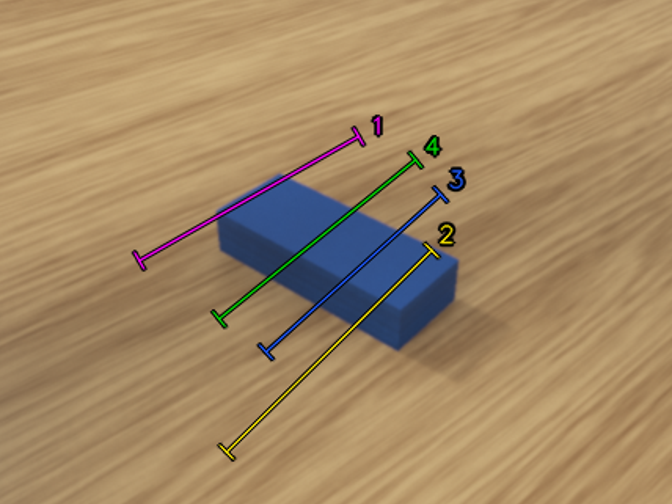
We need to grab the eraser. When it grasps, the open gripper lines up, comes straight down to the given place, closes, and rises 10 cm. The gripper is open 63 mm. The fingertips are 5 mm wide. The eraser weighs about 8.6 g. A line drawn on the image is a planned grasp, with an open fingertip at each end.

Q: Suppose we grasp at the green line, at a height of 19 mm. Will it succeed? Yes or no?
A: No
